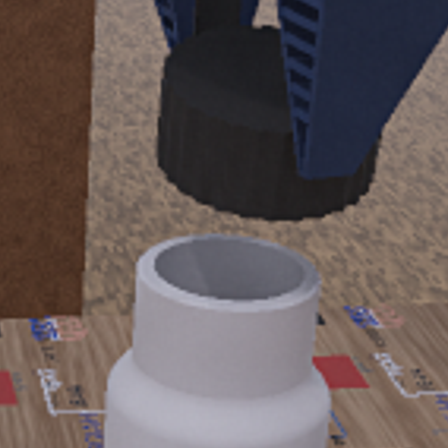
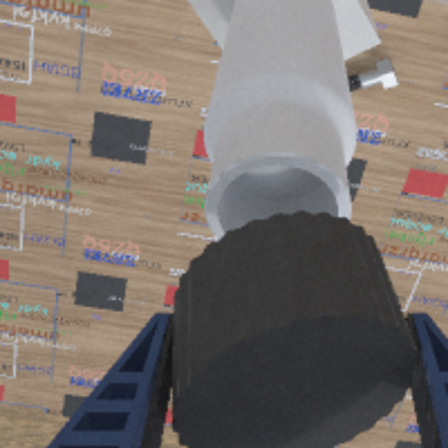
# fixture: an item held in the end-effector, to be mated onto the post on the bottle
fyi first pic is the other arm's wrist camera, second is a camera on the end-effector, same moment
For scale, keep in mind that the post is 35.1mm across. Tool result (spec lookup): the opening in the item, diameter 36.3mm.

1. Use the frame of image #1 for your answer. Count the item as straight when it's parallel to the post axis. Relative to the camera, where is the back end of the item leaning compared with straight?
Toward the camera

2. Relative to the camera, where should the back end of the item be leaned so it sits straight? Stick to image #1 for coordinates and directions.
Away from the camera

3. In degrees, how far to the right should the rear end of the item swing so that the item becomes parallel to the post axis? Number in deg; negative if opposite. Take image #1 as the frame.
-2
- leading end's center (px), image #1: (264, 161)
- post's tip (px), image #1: (229, 268)
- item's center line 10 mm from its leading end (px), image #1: (271, 114)
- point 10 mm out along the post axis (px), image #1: (233, 219)
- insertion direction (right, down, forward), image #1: [-0.06, 0.92, 0.38]
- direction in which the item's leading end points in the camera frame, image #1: [-0.08, 0.82, 0.56]
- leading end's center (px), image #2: (281, 286)
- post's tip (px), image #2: (277, 213)
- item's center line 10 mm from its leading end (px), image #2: (291, 343)
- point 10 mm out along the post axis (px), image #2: (276, 251)
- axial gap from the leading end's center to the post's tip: 21.7 mm
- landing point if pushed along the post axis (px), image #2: (283, 197)
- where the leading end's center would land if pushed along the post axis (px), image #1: (254, 268)
